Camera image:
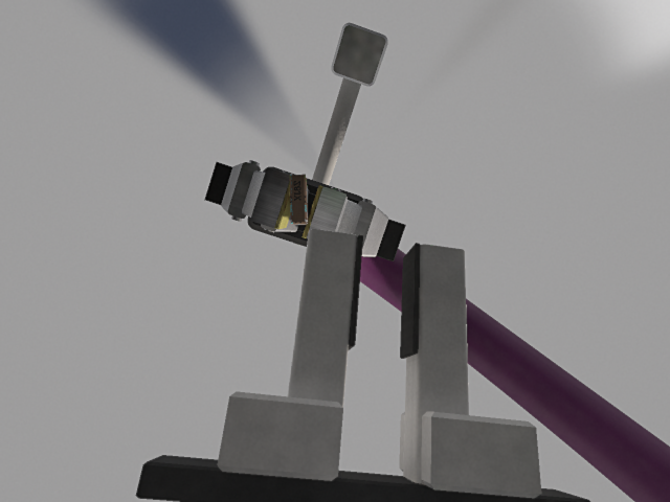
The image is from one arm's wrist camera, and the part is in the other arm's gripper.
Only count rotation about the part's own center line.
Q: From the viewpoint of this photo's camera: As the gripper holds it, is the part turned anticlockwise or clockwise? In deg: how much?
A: Anticlockwise, 19°
